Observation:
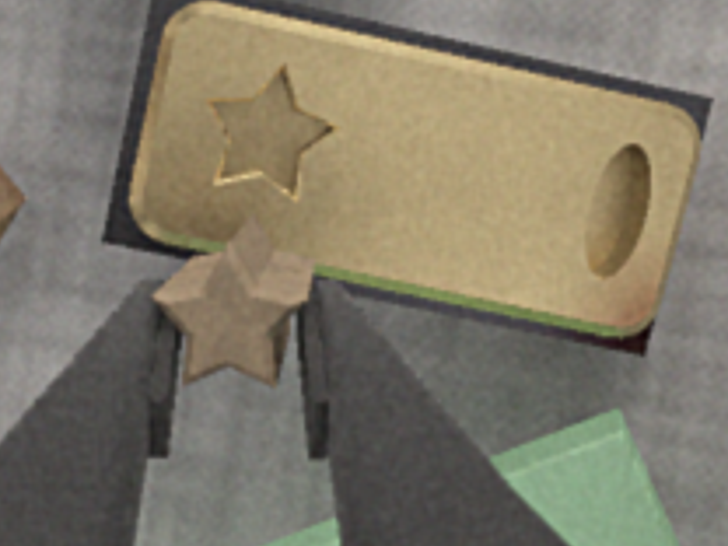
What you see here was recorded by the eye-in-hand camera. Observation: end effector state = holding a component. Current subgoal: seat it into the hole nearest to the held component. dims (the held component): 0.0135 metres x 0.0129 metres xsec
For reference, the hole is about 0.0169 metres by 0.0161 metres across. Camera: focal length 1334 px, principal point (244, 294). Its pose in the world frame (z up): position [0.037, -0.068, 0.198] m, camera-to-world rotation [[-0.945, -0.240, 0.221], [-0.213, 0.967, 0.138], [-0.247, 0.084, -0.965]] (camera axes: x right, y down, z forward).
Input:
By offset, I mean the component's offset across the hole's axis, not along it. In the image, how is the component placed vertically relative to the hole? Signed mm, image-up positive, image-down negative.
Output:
-15 mm

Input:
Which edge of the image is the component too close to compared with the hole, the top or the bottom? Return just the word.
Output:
bottom

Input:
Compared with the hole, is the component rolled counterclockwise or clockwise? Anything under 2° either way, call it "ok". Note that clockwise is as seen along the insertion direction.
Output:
Counterclockwise

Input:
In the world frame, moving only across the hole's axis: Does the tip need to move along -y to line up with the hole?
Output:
Yes

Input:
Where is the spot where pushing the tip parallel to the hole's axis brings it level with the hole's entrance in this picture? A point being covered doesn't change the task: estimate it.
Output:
(242, 246)

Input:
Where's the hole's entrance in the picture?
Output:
(268, 135)

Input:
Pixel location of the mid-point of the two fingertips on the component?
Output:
(239, 302)

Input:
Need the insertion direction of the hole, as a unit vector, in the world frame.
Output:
[0.30, 0.00, -0.96]

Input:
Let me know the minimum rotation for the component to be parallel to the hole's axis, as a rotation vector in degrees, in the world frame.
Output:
[1, -7, 0]

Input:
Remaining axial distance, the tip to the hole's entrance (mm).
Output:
Unclear from nearly end-on: probably 13 to 32 mm. A look from the side would help.

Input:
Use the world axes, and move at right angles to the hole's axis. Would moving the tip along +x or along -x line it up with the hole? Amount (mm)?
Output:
0 mm

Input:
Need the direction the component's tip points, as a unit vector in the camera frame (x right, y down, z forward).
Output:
[0.07, -0.14, 0.99]

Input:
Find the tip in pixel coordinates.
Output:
(254, 277)

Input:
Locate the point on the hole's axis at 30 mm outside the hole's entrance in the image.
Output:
(285, 144)

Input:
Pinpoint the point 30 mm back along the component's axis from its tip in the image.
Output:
(231, 319)

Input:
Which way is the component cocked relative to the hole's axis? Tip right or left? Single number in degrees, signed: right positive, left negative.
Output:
6.7

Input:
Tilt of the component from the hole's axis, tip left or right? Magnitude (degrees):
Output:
Right, 6.7°

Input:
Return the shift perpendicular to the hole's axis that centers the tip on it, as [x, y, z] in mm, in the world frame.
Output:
[-0.2, -15.1, -0.1]

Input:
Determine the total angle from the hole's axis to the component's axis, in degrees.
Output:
6.8°
